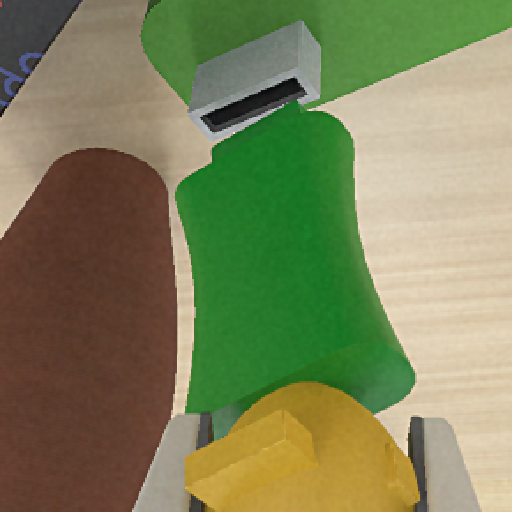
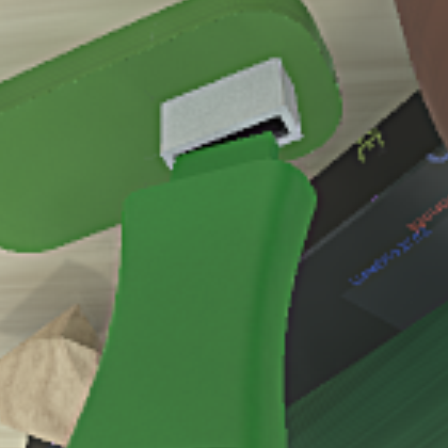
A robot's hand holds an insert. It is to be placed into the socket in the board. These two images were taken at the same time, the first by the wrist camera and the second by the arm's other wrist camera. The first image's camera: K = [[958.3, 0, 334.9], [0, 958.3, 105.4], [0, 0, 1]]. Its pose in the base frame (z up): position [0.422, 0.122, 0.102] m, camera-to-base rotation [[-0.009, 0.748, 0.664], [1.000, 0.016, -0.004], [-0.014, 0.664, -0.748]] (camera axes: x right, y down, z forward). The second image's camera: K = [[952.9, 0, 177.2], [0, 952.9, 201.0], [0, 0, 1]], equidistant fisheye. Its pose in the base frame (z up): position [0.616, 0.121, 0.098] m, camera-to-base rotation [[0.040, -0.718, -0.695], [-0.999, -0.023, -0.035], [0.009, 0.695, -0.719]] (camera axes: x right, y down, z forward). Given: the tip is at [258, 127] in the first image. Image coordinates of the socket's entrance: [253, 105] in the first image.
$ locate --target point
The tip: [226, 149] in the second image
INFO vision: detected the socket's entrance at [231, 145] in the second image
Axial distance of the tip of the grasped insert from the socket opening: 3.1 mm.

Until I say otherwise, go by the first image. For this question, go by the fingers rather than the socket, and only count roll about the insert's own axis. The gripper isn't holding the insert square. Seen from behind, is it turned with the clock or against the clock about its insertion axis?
It's turned against the clock.

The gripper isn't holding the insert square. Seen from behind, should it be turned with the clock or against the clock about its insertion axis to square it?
It should be turned with the clock.
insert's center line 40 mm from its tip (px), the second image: [185, 384]

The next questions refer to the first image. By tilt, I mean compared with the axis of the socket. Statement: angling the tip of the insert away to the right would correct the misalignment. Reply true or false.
true

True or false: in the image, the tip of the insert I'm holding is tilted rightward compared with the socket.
False

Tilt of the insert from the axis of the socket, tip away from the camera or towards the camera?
away

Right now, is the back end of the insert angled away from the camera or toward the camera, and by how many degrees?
Toward the camera, 6 degrees
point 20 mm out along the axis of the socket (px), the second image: [238, 241]

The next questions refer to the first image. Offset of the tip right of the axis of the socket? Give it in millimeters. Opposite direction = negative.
1.2

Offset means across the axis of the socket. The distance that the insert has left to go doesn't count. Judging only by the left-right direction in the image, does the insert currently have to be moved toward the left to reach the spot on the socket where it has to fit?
Yes
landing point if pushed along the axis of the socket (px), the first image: [259, 114]
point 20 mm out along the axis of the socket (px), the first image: [242, 199]
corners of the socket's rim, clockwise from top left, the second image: [178, 157], [277, 119], [284, 132], [186, 169]
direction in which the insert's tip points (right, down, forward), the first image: [-0.15, -0.59, 0.80]
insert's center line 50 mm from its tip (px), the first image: [294, 391]
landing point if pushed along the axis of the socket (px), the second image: [225, 135]

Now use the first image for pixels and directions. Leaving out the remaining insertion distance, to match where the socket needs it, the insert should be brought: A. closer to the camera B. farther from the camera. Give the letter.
A

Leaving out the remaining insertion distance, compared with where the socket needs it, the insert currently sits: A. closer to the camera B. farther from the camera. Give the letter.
B
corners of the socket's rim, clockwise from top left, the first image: [204, 118], [293, 81], [302, 93], [214, 129]

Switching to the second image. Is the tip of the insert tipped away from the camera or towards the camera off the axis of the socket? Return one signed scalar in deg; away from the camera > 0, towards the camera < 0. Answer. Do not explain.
-4

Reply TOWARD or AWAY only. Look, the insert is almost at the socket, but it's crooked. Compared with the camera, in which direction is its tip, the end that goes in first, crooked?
TOWARD
